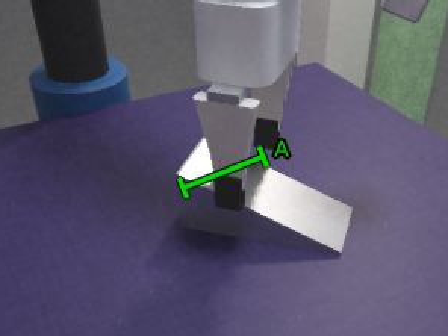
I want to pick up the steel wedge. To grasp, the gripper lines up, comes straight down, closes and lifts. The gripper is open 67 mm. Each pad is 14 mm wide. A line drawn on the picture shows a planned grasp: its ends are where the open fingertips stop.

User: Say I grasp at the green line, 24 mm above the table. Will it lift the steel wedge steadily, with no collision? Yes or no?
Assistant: No
